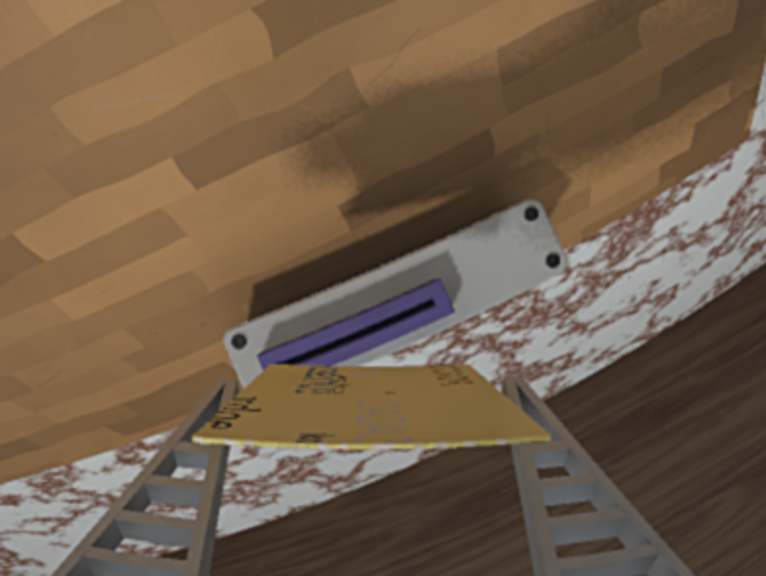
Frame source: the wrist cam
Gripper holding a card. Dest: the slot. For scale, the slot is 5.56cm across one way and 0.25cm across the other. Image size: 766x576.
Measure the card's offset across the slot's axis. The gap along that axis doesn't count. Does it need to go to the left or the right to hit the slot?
left

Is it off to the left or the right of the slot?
right

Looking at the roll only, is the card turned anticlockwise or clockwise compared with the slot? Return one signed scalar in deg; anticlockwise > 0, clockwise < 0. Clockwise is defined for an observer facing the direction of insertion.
-24

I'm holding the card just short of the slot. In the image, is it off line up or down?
down

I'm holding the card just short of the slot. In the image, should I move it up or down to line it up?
up

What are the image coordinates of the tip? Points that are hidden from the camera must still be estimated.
[369, 367]

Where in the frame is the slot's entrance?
[355, 335]

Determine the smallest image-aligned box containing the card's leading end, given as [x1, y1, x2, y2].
[275, 364, 463, 367]

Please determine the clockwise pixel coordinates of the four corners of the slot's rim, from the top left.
[276, 364], [432, 298], [435, 305], [279, 370]

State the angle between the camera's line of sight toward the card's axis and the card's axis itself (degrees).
8 deg

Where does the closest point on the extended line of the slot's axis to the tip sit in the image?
[353, 348]

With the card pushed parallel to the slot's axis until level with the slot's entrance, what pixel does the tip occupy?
[369, 351]

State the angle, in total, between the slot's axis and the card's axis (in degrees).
0 deg
